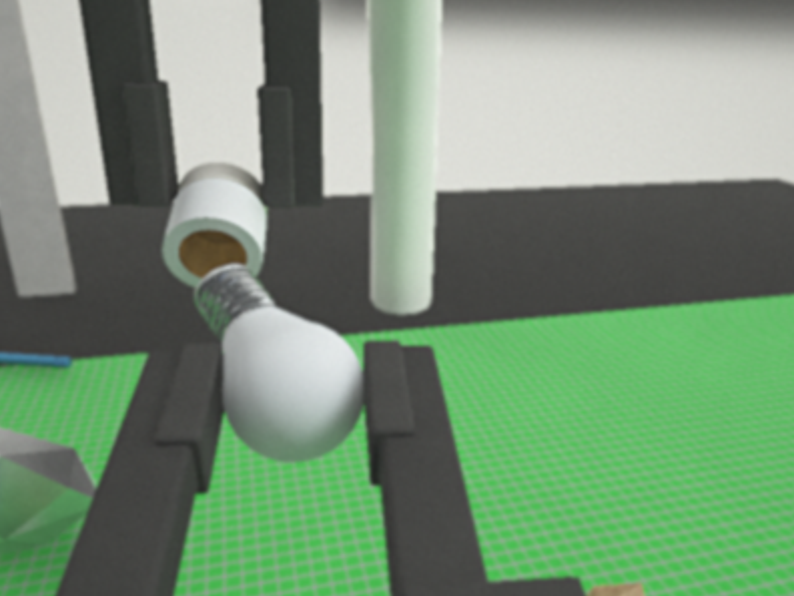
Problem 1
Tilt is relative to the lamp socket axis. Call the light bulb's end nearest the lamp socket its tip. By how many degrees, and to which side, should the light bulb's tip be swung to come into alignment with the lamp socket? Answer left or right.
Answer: 33 degrees, right

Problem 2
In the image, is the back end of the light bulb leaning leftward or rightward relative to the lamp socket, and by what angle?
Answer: Rightward, 33°

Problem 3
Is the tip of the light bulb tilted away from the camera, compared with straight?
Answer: No

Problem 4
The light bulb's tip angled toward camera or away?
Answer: toward

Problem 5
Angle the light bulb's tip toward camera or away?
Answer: away

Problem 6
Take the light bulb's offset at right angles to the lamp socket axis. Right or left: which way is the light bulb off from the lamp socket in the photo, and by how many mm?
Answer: Right, 3 mm

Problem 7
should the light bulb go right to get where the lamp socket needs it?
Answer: no

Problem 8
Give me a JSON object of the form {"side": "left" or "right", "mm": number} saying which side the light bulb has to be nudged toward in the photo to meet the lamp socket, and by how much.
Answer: {"side": "left", "mm": 3}

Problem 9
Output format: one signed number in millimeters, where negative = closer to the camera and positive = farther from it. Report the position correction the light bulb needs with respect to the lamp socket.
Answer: 2

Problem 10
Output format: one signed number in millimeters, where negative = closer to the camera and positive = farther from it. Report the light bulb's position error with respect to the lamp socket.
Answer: -2
